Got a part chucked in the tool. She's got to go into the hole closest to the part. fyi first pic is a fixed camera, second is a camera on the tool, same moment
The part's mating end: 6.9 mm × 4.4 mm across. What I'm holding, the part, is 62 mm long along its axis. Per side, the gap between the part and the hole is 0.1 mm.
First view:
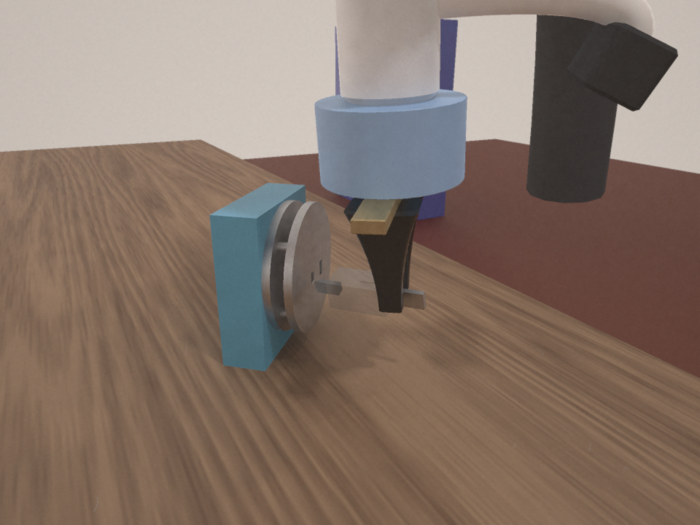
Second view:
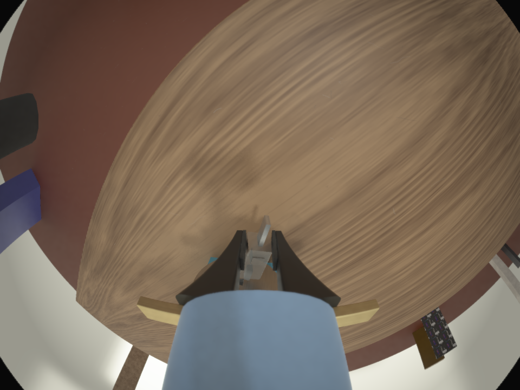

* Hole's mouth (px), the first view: (312, 277)
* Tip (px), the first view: (316, 284)
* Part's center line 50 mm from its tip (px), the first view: (401, 297)
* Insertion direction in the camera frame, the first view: [-0.97, -0.09, 0.21]
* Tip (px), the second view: (246, 277)
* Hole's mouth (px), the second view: (240, 281)
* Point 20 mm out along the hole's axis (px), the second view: (239, 265)
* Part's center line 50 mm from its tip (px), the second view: (262, 234)
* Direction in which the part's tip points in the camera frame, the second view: [-0.26, 0.84, 0.48]
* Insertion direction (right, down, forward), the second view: [-0.02, 0.91, 0.42]
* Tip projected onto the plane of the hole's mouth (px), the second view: (246, 280)
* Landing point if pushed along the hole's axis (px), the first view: (310, 283)
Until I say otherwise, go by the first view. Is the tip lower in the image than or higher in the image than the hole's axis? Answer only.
Lower
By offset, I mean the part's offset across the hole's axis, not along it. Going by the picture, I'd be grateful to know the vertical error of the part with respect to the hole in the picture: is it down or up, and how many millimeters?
Down, 3.6 mm
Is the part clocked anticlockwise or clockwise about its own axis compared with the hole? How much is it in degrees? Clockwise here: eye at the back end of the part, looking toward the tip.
Hard to tell from this view: somewhere between 4 degrees clockwise and 26 degrees anticlockwise. I'd look again from closer, or from another side.
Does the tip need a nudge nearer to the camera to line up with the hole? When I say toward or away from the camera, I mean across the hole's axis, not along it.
No
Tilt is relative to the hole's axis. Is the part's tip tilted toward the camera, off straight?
No.
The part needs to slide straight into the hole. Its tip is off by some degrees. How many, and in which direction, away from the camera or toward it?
15 degrees, away from the camera.
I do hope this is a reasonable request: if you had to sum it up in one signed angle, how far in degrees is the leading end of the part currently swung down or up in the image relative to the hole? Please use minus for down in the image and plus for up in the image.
+2°
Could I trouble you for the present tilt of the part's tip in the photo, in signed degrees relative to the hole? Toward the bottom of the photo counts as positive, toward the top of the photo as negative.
-2°
